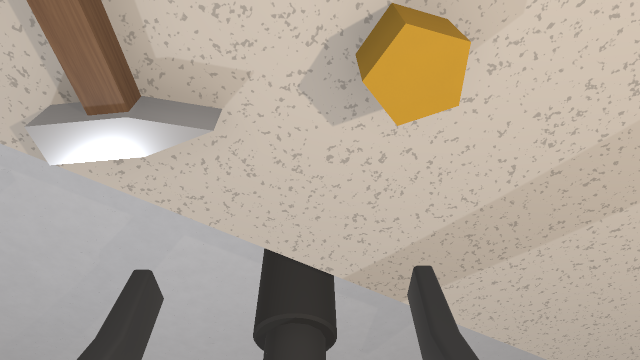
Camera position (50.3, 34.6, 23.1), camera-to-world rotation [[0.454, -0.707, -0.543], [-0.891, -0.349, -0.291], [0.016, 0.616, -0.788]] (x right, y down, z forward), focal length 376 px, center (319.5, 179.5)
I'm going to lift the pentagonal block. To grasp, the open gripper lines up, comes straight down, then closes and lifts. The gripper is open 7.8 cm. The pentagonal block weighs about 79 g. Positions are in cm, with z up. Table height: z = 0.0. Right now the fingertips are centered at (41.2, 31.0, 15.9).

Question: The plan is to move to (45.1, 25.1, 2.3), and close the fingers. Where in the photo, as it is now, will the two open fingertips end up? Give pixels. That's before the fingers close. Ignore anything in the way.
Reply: (351, 79) and (484, 78)

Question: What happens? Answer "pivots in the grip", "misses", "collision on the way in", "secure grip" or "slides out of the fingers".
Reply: secure grip
